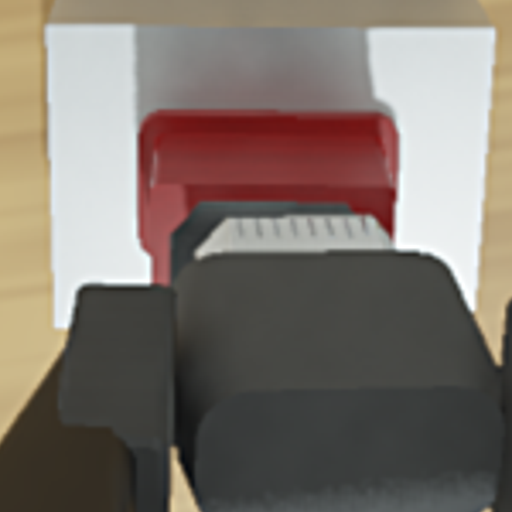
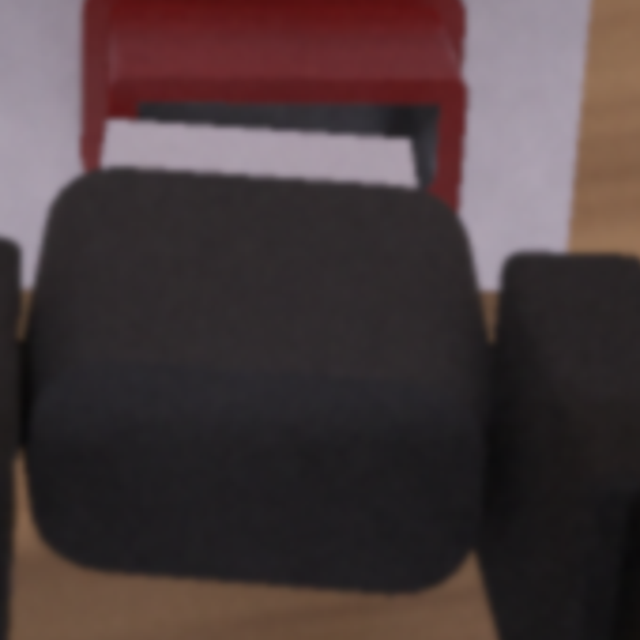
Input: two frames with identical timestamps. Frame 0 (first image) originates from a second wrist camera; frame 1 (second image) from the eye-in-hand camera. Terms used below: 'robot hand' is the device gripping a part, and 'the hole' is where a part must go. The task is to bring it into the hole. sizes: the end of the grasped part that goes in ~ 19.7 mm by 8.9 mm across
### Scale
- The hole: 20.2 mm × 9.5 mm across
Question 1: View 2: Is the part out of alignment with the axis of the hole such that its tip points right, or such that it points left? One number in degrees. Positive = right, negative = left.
4

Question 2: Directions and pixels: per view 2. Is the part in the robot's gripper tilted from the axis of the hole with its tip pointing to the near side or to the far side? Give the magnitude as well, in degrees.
Far side, 1°

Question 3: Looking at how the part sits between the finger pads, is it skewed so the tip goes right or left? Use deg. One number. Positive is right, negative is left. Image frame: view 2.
5

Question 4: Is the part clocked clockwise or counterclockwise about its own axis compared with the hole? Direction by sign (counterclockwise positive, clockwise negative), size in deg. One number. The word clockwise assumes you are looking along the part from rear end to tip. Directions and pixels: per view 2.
-1

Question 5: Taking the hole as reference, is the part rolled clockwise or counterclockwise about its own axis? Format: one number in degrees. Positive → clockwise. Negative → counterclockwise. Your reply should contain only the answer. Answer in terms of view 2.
1
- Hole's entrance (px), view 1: (271, 245)
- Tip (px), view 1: (297, 257)
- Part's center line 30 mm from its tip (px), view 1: (349, 461)
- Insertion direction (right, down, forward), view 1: [-0.01, -0.30, 0.95]
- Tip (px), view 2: (254, 188)
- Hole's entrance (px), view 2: (286, 166)
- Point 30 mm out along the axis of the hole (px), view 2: (340, 445)
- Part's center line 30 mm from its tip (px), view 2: (253, 477)
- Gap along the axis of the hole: 3 mm
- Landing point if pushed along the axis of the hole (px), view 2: (250, 168)
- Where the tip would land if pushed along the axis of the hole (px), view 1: (296, 243)
